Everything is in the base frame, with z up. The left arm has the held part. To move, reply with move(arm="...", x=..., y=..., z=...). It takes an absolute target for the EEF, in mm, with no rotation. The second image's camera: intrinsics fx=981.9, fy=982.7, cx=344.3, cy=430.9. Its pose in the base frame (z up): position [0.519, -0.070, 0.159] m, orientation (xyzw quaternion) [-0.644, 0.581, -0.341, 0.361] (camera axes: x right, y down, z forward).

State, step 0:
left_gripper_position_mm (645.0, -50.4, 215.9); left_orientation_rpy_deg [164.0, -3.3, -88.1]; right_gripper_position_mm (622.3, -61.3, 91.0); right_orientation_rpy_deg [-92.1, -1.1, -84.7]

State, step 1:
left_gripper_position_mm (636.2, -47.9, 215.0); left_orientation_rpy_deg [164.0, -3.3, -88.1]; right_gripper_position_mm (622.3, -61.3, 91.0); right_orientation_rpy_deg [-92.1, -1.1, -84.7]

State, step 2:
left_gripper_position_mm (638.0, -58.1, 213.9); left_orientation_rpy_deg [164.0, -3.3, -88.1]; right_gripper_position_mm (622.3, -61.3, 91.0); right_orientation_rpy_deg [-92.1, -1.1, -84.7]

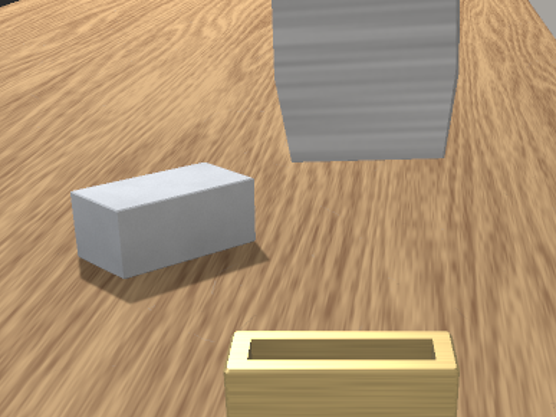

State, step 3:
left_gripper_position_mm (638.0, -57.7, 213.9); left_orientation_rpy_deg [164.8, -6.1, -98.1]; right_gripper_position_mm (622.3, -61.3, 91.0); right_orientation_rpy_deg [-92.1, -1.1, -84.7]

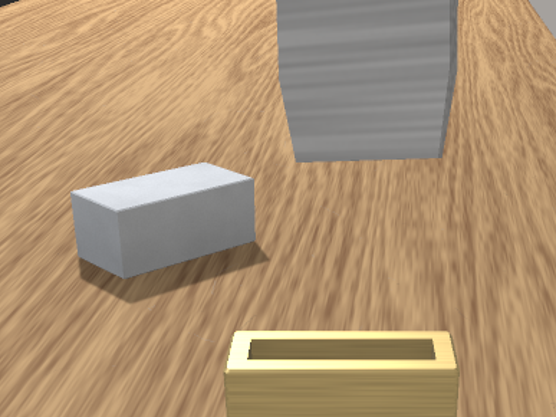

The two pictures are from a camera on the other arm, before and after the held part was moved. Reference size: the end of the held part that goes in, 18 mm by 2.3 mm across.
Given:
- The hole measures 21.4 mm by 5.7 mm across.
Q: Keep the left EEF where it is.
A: move(arm="left", x=638.0, y=-57.7, z=213.9)
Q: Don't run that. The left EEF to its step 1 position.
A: move(arm="left", x=636.2, y=-47.9, z=215.0)
